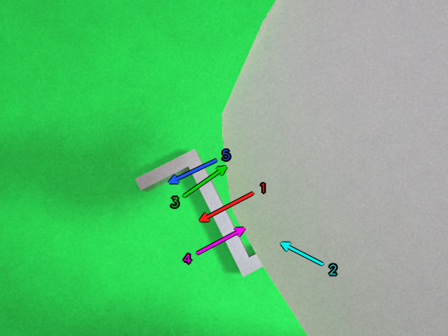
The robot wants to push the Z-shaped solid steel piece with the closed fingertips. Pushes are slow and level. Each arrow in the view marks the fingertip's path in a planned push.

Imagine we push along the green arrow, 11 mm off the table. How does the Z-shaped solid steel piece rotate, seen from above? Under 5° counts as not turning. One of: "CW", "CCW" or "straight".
CW

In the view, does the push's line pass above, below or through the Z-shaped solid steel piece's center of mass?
Above it

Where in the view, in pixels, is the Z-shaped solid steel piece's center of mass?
(219, 211)

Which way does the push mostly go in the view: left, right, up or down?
right

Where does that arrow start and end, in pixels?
From (184, 196) to (225, 167)
